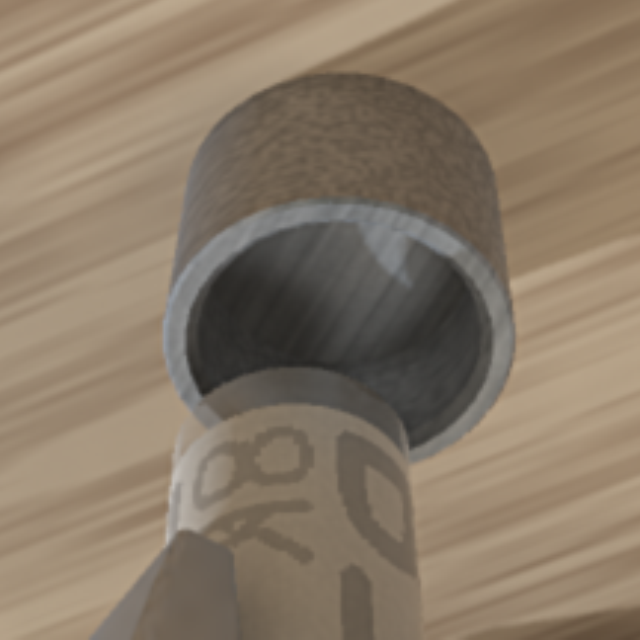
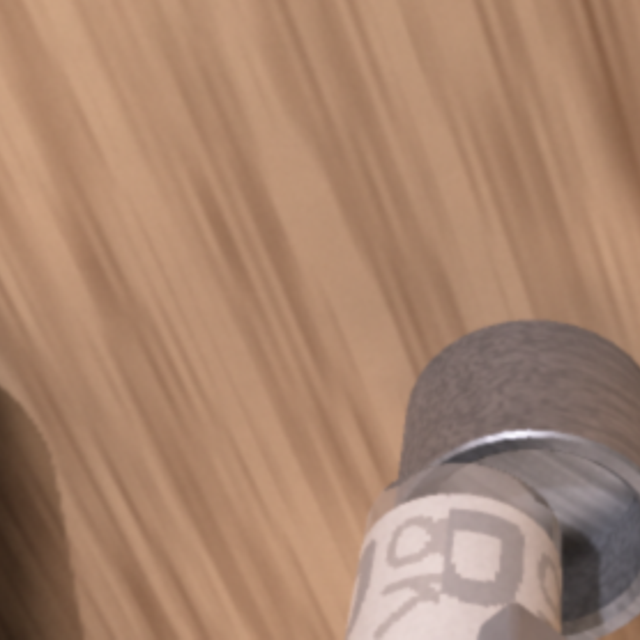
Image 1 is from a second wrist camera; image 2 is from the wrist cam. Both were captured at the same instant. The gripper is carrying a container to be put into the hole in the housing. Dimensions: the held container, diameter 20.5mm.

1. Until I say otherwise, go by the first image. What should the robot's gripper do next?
Swing the container's tail end 2° left, pivoting on its leading end. Shift the container 3.9 mm right and 8.4 mm towards the camera. Then slide it straight in.
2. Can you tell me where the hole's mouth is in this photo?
(339, 345)
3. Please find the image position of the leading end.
(291, 438)
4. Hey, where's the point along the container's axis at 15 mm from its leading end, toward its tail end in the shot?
(291, 589)
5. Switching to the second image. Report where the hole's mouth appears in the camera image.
(533, 547)
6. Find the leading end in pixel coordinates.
(464, 522)
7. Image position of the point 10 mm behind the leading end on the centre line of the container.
(456, 603)
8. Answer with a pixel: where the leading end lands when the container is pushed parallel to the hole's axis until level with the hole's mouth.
(465, 506)
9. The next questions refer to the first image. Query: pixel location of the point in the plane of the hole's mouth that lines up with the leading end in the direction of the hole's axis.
(292, 418)
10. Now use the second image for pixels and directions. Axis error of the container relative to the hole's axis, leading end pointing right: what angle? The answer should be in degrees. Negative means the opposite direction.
2
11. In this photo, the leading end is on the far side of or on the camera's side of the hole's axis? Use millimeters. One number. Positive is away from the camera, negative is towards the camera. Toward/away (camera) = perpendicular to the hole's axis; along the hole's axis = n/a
-5.5
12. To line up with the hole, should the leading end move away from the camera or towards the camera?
Away
